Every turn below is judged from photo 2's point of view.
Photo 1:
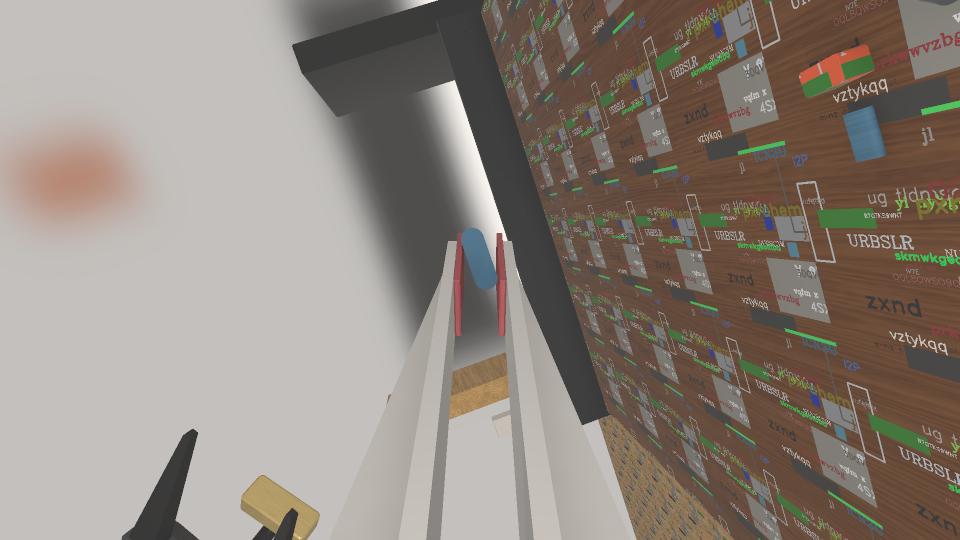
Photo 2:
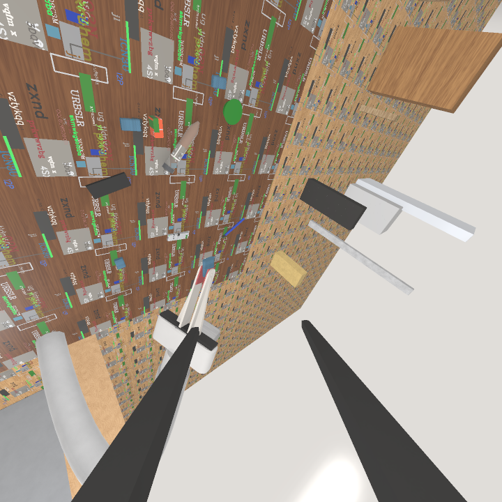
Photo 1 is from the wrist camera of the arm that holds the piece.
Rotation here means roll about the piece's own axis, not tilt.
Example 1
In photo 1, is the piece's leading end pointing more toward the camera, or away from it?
Away
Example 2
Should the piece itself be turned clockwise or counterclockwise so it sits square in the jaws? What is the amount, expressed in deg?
Counterclockwise, 19°
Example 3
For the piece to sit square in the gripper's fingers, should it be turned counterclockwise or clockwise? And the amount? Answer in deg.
Counterclockwise, 19°
